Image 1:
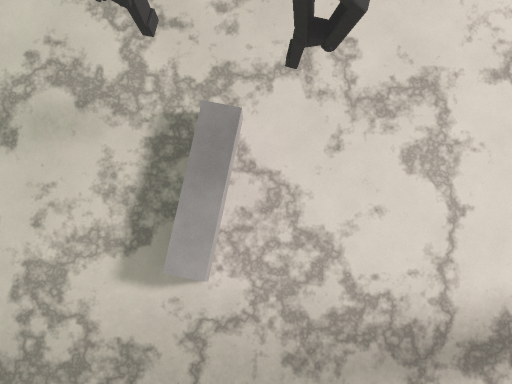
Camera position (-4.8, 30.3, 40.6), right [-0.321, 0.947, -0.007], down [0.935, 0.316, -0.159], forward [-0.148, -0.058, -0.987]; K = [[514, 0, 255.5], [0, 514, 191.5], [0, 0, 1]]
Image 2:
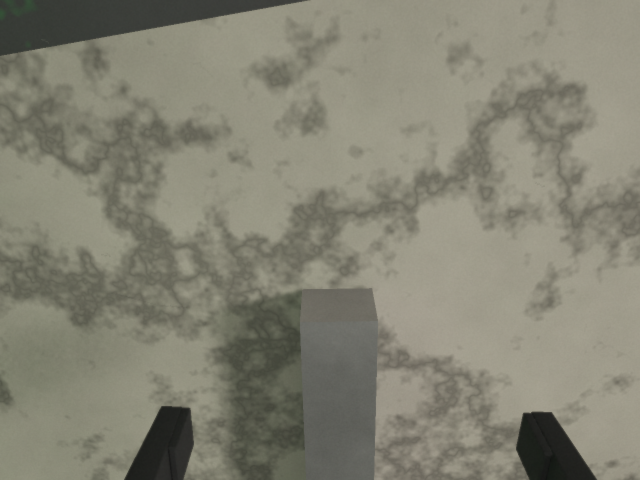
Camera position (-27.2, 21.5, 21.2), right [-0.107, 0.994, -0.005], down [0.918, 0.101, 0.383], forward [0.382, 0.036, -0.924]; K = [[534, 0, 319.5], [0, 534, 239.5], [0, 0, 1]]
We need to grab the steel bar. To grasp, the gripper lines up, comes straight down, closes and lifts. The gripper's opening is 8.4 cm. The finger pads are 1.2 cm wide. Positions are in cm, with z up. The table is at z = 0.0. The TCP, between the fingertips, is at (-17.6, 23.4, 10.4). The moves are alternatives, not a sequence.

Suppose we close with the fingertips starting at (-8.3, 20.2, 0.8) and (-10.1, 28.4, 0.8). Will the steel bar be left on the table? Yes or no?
No

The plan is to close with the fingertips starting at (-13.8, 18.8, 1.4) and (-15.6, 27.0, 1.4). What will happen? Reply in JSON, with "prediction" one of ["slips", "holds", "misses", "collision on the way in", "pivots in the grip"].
{"prediction": "pivots in the grip"}

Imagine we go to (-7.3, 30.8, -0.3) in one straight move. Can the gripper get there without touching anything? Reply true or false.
false

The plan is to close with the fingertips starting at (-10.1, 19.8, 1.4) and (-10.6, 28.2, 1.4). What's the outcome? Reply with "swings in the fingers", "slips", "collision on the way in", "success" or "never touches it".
success

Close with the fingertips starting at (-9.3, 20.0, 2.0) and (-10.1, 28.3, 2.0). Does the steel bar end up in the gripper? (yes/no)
yes

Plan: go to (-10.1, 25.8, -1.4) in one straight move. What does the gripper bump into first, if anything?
The table

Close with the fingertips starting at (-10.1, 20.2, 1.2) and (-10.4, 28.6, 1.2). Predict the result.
It's held firmly, and lifts cleanly.

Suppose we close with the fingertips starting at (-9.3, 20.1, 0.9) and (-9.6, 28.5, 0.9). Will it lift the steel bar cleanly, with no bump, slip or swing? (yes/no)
yes

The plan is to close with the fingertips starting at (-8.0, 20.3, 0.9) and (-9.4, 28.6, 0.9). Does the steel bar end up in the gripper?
Yes
